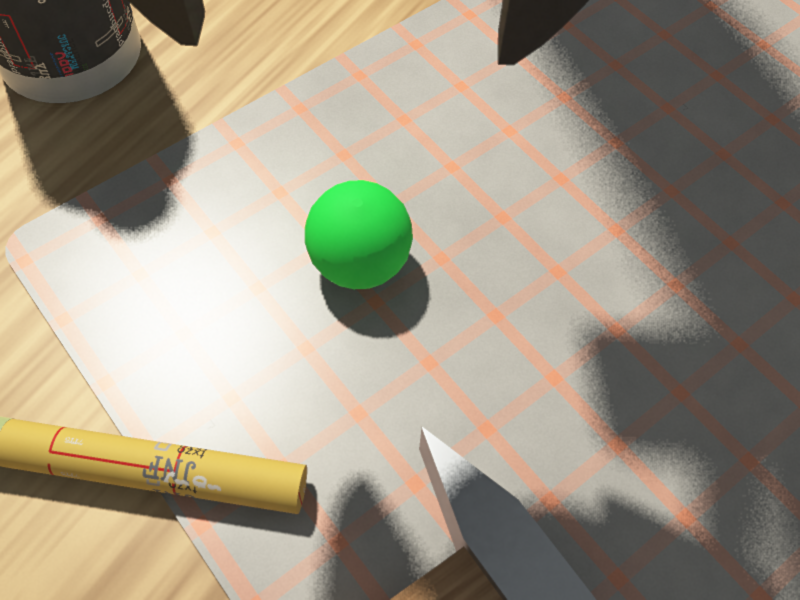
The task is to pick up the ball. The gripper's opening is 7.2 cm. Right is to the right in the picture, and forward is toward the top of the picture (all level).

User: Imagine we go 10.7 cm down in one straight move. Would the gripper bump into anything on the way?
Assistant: No.
